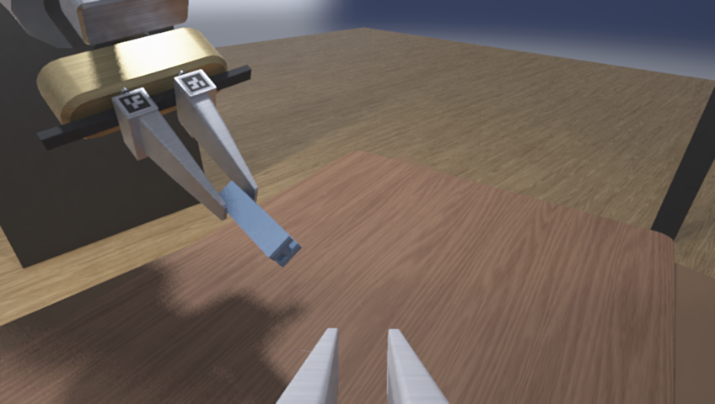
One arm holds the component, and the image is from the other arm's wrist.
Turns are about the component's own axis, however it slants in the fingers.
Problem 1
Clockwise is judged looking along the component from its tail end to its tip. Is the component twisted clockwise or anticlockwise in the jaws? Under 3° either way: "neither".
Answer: Clockwise
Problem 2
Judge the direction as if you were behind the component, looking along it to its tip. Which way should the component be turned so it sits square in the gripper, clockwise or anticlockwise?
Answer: Anticlockwise
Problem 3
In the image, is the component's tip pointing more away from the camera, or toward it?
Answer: Toward
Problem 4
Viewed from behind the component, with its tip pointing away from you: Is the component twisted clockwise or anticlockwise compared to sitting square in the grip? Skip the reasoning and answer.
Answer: Clockwise
